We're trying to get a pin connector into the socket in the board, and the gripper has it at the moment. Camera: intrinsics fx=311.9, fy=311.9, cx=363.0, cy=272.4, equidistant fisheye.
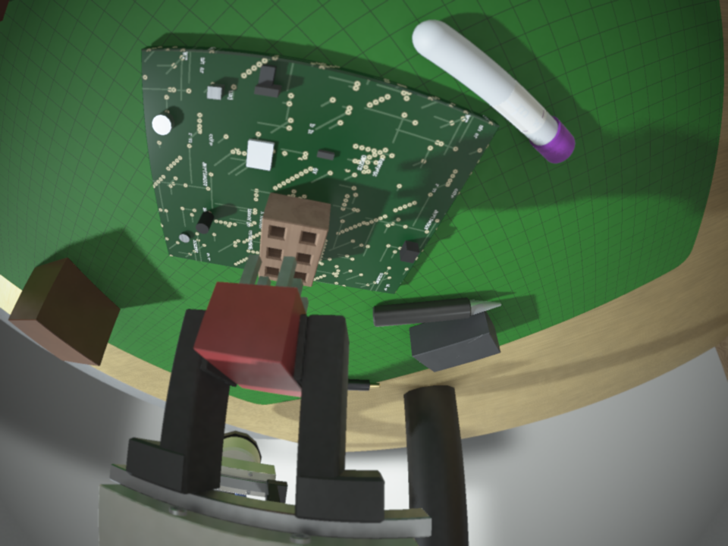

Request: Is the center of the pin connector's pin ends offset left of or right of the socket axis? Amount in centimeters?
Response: Left, 0.15 cm
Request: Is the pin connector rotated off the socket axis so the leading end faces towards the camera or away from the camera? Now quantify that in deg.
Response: Towards, 4°
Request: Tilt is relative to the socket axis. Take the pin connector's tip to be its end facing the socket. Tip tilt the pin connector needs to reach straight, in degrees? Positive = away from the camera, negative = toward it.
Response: +4°
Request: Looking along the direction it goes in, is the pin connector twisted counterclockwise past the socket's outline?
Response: Yes.
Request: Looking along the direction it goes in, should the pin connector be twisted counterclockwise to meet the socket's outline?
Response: No.
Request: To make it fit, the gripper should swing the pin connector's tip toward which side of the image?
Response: Left
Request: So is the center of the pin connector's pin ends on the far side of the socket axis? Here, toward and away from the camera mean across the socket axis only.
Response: No
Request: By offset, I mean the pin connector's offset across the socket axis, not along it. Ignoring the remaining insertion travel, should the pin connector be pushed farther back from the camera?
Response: Yes.
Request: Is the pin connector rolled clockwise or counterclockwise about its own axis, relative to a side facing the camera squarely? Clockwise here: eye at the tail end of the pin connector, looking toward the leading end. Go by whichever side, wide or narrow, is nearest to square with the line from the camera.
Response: Counterclockwise
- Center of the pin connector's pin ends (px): [281, 280]
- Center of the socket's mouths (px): [289, 256]
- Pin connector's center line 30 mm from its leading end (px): [260, 361]
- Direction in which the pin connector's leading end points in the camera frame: [0.08, -0.81, 0.58]
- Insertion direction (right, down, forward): [-0.02, -0.78, 0.62]
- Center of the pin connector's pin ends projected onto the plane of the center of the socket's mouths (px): [287, 246]
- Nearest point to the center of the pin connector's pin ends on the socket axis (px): [283, 290]
